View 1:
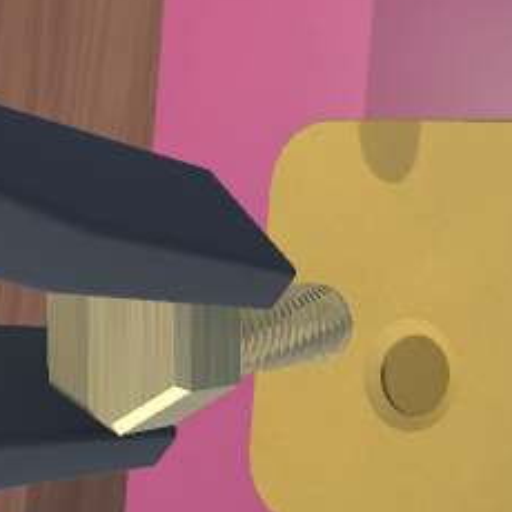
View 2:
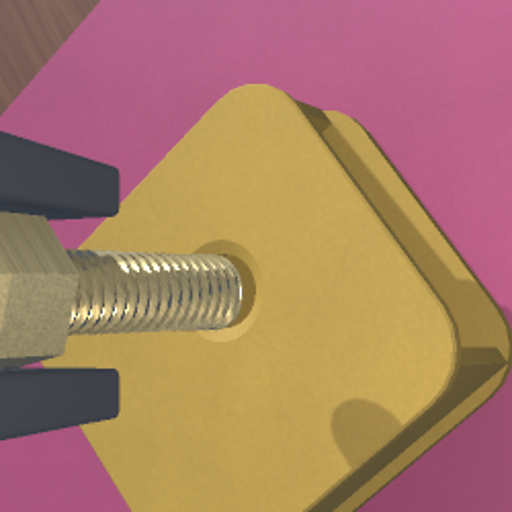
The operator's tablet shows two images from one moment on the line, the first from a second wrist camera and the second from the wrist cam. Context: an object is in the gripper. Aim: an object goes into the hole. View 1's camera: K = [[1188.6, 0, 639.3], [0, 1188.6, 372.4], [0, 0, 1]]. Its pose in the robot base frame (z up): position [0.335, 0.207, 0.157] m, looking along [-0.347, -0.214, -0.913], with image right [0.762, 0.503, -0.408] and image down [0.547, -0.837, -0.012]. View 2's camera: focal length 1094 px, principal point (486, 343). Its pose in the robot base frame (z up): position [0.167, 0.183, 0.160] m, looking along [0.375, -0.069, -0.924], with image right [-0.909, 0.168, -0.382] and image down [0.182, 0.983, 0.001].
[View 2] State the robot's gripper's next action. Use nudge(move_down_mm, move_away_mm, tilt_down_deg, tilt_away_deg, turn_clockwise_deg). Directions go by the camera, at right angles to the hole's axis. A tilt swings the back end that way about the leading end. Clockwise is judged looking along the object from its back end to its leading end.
nudge(-0.2, 8.2, -3, -10, 0)
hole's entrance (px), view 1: (410, 375)
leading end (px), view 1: (318, 323)
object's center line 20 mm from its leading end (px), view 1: (219, 331)
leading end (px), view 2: (217, 292)
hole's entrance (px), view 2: (220, 290)
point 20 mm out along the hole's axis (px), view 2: (124, 284)
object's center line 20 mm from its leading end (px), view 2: (89, 292)
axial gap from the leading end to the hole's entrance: 11.7 mm
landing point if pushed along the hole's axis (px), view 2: (268, 295)
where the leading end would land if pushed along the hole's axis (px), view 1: (376, 327)
